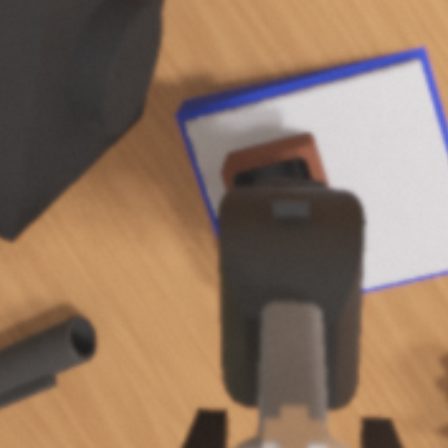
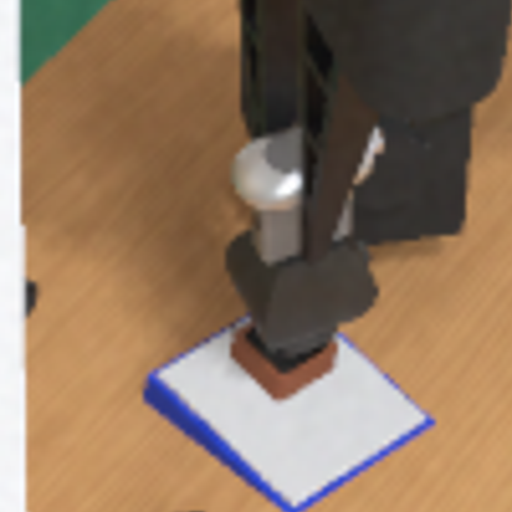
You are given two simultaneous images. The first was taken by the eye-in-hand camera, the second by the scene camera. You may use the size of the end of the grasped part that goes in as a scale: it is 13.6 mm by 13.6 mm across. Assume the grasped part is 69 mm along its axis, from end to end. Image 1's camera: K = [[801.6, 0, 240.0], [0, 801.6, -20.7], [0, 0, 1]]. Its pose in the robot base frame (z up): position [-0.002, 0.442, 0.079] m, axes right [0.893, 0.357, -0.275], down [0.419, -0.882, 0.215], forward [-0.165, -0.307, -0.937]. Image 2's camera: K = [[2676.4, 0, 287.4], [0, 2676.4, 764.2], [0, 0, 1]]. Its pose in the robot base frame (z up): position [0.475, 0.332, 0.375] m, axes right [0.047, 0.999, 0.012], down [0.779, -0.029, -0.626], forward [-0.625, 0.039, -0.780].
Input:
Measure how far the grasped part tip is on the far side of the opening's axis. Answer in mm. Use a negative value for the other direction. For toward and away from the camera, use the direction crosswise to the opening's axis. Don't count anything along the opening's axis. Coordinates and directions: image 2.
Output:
-1.0

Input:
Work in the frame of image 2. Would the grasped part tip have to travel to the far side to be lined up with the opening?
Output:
yes

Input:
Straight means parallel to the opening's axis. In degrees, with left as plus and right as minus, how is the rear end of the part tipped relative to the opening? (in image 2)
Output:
+6°

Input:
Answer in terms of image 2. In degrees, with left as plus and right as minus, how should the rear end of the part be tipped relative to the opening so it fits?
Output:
-6°

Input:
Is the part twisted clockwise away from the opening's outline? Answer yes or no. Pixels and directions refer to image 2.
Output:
Yes

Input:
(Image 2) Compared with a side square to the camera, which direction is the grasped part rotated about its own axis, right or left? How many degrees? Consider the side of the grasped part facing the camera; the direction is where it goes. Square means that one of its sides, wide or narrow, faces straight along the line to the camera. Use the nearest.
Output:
Can't tell exactly from this view: probably between 12° right and 40° right. I'd look again from closer, or from another side.

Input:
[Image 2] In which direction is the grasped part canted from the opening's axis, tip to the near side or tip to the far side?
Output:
far side

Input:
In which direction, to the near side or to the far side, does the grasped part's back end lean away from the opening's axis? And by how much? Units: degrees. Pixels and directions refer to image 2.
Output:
8° to the near side
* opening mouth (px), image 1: (279, 200)
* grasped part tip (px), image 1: (289, 206)
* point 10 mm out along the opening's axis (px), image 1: (275, 225)
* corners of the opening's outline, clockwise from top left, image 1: (232, 175), (304, 157), (326, 226), (254, 243)
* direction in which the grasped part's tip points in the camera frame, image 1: [0.05, -0.32, 0.94]
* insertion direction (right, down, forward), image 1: [0.11, -0.17, 0.98]
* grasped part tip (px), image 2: (299, 330)
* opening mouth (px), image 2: (285, 341)
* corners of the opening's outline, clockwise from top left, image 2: (243, 335), (288, 308), (328, 346), (283, 374)
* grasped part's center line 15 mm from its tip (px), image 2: (300, 294)
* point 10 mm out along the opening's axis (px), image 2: (291, 313)
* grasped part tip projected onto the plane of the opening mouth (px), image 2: (296, 346)
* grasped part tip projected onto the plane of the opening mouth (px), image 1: (291, 192)

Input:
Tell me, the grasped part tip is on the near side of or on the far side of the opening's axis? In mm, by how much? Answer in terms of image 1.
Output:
2.0 mm to the near side

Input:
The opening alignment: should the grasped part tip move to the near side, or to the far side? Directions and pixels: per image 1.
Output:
far side
